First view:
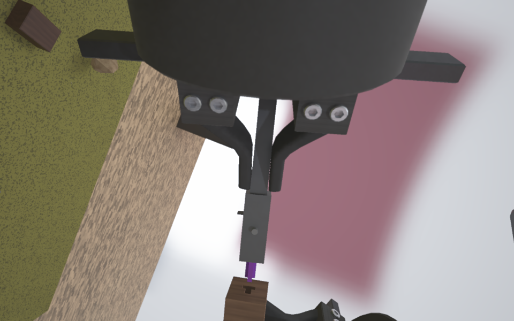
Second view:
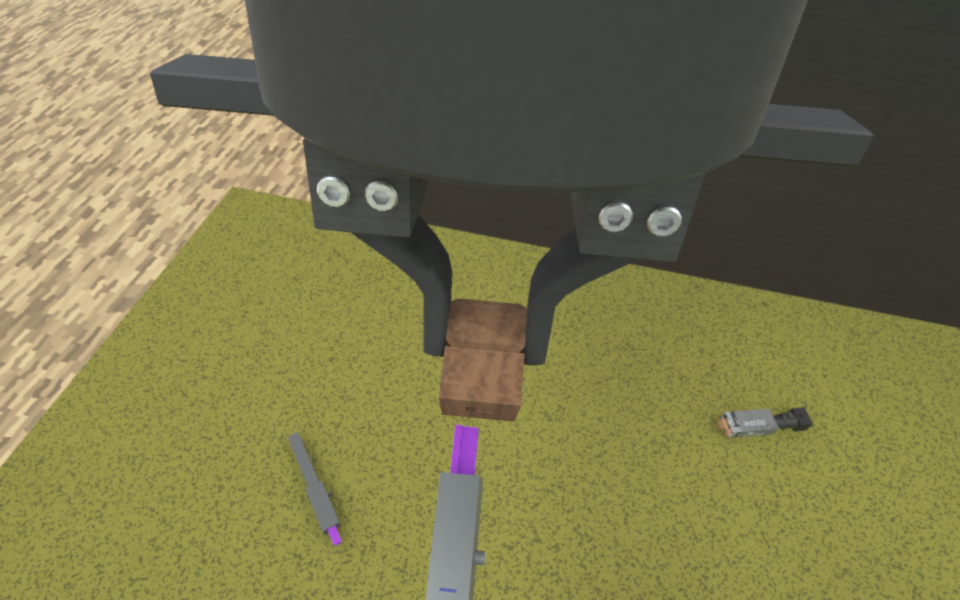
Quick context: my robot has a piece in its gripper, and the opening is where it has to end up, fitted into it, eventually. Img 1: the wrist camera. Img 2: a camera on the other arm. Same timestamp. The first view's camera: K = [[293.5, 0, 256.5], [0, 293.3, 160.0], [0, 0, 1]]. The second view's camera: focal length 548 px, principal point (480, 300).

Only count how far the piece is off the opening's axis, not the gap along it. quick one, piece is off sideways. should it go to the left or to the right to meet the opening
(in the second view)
to the right

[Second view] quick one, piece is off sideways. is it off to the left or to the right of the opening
to the left

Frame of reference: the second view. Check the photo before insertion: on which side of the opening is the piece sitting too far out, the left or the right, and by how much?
The left, 2 mm
